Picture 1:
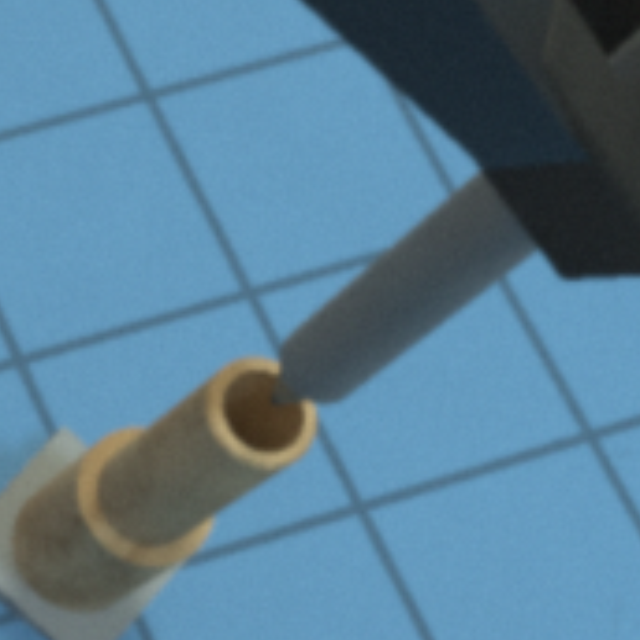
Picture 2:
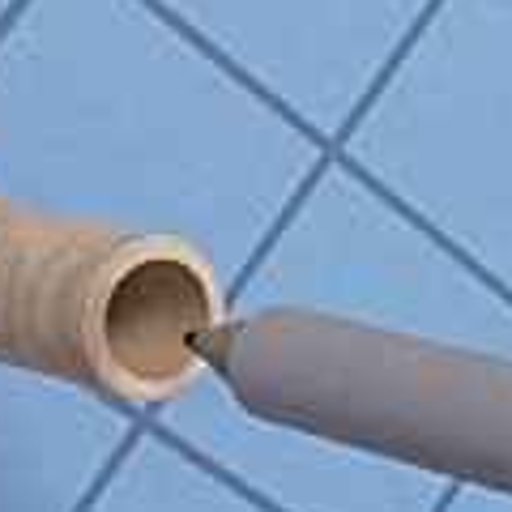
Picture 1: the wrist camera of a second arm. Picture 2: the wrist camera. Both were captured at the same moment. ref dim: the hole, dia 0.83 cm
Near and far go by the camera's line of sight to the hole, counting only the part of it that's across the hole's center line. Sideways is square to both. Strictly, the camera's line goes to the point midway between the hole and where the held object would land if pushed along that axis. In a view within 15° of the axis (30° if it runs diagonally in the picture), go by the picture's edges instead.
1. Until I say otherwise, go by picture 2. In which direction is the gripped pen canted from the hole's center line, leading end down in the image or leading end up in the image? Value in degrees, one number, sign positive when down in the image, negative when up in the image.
-1
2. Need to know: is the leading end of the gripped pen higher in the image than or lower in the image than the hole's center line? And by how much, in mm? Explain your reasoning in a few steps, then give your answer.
Leading end at (187, 337), hole at (158, 319)
Gap along the axis ≈ 3.7 mm
Pushed straight in, it lands at (153, 329)
Its miss has a component of 10.6 px down in the image
Scale that way ≈ 15.03 px/mm
Offset = 10.6 / 15.03 = 0.7 mm
Answer: 0.7 mm lower
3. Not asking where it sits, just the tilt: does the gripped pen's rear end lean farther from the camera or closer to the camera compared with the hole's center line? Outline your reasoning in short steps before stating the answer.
If it were straight, the gripped pen would be seen about 37° from end-on
It's seen about 35° from end-on
Its rear end leans 37 - 35 = 2° closer to the camera, so its leading end points farther from the camera
Answer: Closer
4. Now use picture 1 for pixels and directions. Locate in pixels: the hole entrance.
(263, 411)
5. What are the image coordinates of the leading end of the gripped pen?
(274, 401)
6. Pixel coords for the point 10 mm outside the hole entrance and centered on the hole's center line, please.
(310, 376)
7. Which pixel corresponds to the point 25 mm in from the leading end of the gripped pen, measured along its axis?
(393, 303)
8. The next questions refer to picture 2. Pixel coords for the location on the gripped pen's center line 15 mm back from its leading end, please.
(328, 376)
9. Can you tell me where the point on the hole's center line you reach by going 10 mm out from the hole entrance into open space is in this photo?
(252, 342)
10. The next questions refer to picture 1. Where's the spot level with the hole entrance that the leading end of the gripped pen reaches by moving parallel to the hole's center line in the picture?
(257, 413)
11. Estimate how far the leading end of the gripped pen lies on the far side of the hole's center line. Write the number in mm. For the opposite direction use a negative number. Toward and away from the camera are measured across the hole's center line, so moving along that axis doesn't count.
-0.7
